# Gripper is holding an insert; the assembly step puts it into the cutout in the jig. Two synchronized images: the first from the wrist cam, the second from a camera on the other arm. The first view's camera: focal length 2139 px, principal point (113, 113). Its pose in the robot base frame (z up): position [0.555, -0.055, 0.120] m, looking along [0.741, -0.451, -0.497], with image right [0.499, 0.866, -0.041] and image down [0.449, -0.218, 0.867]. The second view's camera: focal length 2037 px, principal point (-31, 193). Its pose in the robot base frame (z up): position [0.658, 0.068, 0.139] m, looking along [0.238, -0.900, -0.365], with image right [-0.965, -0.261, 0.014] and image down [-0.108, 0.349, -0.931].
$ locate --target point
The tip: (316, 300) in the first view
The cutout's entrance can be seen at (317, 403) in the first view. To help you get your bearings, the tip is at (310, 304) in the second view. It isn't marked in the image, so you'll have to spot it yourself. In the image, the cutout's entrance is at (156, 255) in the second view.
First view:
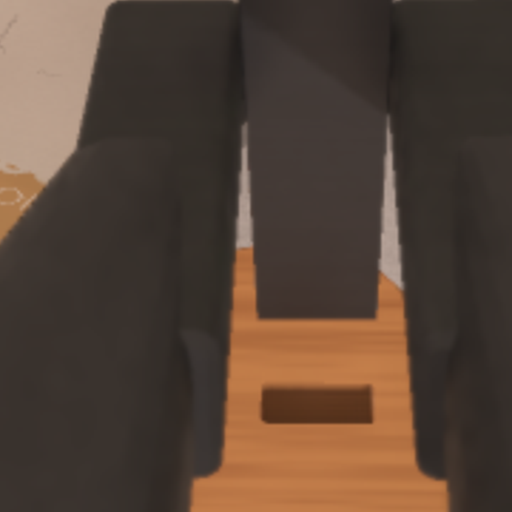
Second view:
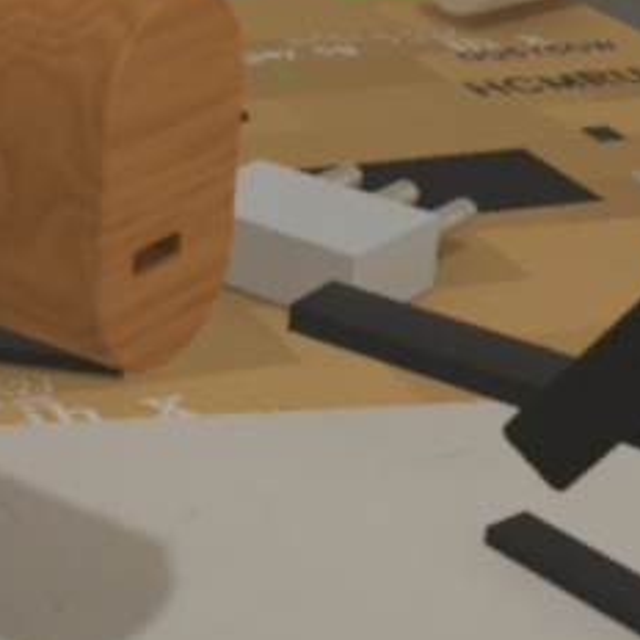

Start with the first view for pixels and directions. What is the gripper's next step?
It's lined up and straight, so push it straight in.

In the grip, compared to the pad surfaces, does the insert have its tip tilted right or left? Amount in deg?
Left, 0.1°
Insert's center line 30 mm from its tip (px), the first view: (316, 62)
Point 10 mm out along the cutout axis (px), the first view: (317, 347)
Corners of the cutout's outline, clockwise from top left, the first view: (261, 382), (373, 383), (374, 423), (260, 423)
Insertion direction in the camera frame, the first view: [0.08, 0.50, 0.86]
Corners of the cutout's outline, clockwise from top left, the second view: (133, 252), (181, 228), (179, 257), (131, 282)
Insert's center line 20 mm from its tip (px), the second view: (506, 368)
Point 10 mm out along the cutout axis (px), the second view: (241, 282)
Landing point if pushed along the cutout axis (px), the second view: (156, 255)
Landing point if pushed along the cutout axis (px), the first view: (317, 403)
